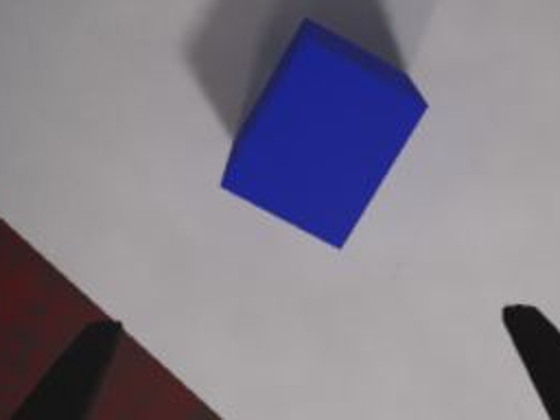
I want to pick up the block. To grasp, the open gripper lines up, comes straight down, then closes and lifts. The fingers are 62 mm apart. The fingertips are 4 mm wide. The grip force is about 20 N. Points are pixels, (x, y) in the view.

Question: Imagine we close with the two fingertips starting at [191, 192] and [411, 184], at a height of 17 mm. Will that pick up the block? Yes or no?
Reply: No
